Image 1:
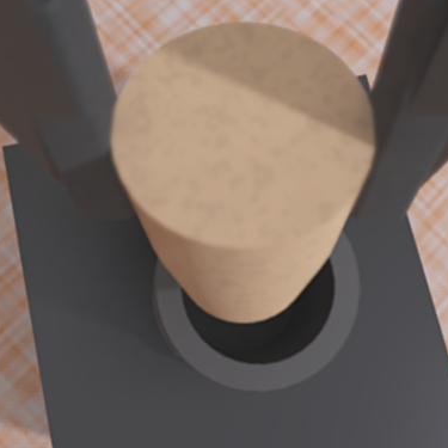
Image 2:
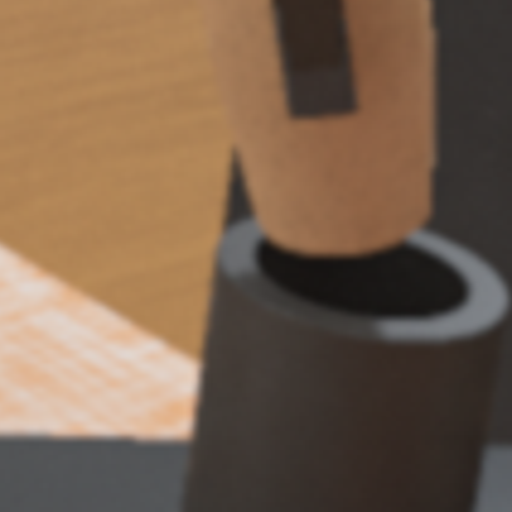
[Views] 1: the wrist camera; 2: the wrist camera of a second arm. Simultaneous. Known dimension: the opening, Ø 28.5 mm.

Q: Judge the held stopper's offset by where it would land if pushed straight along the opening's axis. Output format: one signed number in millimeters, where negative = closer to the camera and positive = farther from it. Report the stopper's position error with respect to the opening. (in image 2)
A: -4.3

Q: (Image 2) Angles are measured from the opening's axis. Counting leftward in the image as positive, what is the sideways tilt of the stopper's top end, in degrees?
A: 14°

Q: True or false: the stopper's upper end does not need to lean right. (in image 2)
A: false

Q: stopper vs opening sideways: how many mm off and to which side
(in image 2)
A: 3.3 mm, left

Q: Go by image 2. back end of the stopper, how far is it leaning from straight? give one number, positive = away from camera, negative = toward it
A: -8°

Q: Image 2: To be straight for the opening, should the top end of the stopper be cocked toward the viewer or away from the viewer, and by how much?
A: Away from the viewer, 8°
